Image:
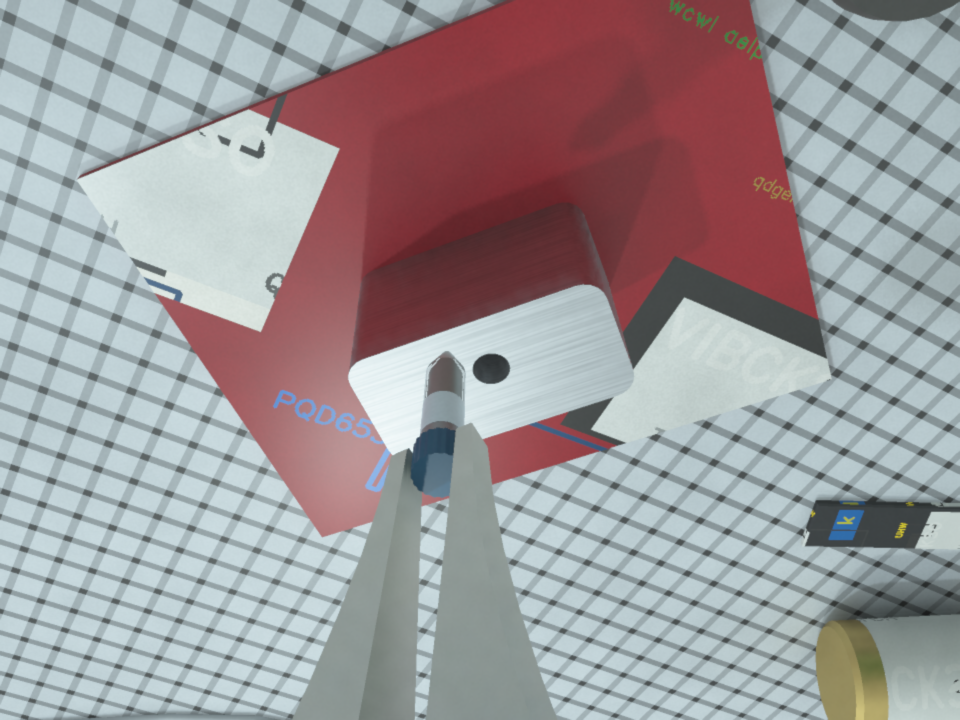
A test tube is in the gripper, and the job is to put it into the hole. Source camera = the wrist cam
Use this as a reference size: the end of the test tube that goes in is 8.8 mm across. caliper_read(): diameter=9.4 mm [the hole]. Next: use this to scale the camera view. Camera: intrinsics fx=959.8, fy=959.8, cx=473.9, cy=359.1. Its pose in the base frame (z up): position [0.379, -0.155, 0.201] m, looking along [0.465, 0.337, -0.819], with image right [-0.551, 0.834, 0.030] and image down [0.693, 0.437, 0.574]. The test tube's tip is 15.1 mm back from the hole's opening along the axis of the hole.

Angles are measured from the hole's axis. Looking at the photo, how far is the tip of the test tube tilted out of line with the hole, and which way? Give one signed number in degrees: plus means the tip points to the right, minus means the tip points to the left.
2°
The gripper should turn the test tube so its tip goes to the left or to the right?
So the tip goes to the left.
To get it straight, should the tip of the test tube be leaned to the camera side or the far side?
Lean it 2° to the camera side.
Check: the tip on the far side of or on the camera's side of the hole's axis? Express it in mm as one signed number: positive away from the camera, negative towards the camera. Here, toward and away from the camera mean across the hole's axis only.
-15.3
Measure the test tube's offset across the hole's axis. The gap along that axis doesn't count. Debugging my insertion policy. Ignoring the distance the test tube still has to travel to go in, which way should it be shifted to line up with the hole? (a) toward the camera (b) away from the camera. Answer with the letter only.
b
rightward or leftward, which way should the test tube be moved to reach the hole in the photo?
rightward
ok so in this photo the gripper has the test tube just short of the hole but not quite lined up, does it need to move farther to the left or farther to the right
farther to the right
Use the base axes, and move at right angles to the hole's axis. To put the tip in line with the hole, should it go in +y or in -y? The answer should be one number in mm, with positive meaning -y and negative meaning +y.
-17.2
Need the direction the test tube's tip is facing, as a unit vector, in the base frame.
[0.01, 0.06, -1.00]
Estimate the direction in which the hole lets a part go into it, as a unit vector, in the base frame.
[0.00, 0.00, -1.00]
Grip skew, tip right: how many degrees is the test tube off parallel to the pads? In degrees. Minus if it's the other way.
0
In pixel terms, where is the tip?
x=447, y=354
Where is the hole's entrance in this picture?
x=491, y=368
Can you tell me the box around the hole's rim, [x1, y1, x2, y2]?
[472, 353, 510, 384]
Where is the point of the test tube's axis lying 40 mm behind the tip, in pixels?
x=439, y=467
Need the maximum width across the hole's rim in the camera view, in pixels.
38 px
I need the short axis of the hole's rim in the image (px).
31 px
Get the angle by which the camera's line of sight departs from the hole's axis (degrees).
36°
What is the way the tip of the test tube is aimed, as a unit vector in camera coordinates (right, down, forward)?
[0.01, -0.54, 0.84]
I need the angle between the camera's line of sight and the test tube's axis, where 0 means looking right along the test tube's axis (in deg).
32°
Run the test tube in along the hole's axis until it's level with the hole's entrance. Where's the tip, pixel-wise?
x=446, y=318
